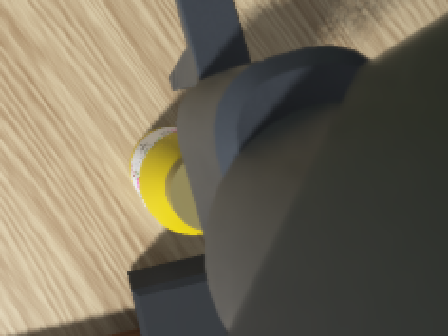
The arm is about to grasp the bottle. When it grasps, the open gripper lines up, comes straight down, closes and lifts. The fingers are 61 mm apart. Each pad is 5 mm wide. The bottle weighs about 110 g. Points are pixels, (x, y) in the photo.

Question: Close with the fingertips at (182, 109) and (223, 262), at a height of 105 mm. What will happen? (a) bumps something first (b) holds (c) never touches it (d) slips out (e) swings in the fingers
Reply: b
